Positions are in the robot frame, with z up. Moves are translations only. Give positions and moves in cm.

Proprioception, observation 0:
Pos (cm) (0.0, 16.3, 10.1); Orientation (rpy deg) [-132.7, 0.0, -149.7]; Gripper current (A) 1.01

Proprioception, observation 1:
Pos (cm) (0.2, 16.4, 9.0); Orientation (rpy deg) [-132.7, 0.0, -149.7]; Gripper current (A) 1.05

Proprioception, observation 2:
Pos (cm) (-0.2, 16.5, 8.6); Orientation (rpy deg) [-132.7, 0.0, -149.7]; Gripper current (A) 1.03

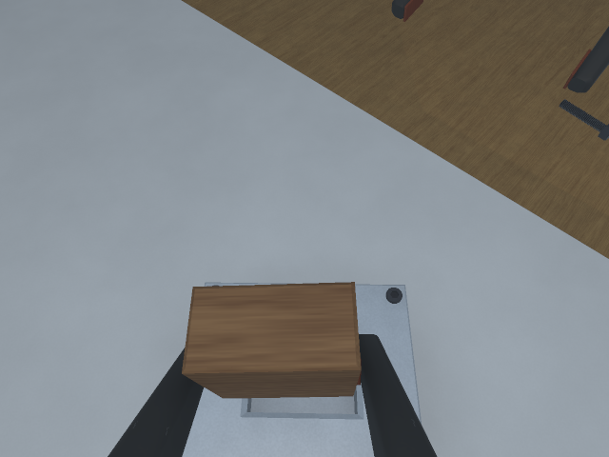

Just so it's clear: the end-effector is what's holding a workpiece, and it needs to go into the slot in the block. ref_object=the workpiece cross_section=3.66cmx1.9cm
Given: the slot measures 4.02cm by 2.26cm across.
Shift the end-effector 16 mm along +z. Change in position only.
(0.0, 0.0, 1.6)
